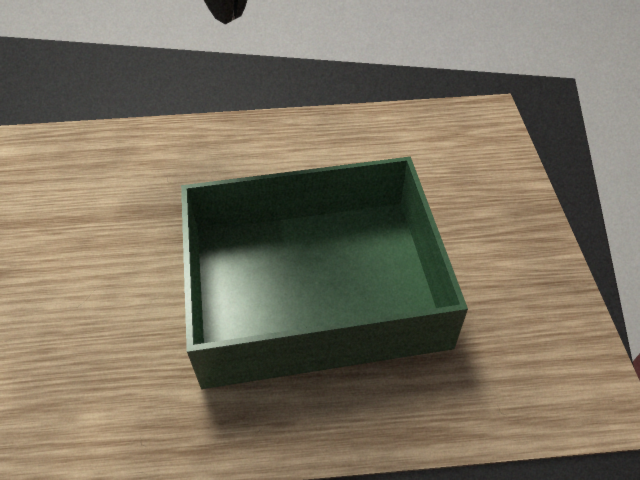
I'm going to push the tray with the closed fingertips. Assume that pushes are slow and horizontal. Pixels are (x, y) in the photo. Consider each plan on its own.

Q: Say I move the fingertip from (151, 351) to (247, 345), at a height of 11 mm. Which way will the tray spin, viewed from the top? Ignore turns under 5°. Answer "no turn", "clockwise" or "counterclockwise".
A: counterclockwise

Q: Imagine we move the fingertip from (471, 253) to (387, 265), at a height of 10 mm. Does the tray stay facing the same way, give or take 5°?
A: Yes.

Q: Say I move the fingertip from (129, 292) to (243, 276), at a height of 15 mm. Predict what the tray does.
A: It slides along with almost no turn.

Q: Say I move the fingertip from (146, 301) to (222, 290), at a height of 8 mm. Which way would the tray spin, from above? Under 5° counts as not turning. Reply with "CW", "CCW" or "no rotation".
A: no rotation

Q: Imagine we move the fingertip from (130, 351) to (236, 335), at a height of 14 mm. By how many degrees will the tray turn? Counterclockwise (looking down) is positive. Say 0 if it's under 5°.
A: 13

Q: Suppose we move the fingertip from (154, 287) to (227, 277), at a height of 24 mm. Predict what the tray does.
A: It slides along with almost no turn.
